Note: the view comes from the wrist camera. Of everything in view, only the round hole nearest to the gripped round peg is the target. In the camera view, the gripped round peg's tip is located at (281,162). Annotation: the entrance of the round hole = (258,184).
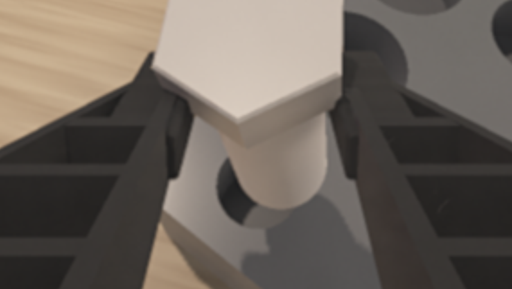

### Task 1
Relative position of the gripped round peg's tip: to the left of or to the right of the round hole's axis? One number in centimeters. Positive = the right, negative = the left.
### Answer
0.5
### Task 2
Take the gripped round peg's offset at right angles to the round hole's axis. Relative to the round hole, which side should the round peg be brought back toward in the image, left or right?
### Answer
Left
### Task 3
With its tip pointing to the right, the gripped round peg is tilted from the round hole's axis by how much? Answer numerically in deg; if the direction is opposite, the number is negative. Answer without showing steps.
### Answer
7
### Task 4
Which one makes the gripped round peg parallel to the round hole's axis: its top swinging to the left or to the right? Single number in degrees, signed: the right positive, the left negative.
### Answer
7
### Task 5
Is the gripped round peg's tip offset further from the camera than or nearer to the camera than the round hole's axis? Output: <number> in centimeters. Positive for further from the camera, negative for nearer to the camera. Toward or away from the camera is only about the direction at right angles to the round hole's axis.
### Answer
-0.3
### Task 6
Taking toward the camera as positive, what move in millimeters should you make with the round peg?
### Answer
-3 mm
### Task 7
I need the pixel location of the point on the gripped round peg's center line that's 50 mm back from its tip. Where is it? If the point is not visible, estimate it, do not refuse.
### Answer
(257,57)
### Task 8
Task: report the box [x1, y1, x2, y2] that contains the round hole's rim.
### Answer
[215, 143, 300, 229]
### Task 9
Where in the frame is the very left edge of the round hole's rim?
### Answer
(216,179)
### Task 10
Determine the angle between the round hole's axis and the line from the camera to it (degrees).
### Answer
17 deg
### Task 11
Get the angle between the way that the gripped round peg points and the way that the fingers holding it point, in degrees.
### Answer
49 deg
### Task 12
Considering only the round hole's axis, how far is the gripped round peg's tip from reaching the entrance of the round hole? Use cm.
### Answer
2.9 cm
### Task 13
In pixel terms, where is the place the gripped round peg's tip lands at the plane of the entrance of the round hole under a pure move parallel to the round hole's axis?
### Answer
(275,197)
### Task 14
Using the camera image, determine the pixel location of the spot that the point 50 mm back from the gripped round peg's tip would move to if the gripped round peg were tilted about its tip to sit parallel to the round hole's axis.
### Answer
(297,59)
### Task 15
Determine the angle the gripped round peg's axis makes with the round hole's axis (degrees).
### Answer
7 deg
